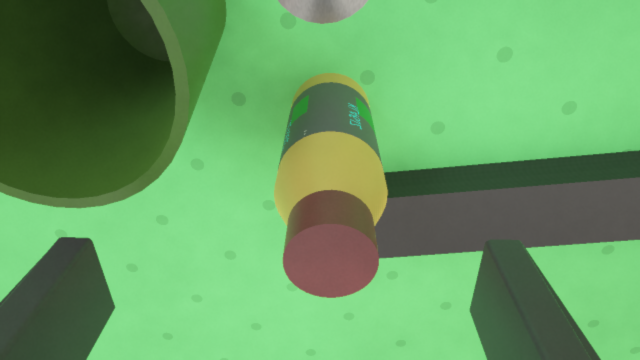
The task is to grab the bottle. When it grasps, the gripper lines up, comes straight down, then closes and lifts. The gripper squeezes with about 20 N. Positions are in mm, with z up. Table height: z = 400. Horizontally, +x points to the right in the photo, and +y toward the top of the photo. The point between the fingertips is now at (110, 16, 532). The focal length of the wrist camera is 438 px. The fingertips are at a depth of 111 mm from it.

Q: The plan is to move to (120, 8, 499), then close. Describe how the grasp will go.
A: It's held firmly, and lifts cleanly.

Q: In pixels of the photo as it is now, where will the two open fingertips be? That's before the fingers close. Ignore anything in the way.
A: (186, 222) and (474, 223)

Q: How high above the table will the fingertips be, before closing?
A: 99 mm

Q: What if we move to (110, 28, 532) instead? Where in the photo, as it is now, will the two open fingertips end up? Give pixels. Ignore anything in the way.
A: (92, 236) and (485, 238)

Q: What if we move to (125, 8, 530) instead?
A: (173, 293) and (529, 296)

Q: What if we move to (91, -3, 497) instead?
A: (109, 244) and (382, 245)

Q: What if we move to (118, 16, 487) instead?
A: (188, 183) and (463, 184)

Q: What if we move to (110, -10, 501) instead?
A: (163, 269) and (436, 271)
